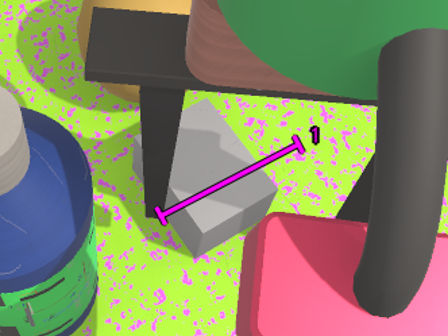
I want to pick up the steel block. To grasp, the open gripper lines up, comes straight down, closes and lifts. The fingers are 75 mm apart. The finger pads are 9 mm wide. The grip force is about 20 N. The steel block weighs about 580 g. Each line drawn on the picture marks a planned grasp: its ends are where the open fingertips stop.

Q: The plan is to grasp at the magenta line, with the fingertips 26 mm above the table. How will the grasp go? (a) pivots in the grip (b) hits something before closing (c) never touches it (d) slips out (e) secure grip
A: e
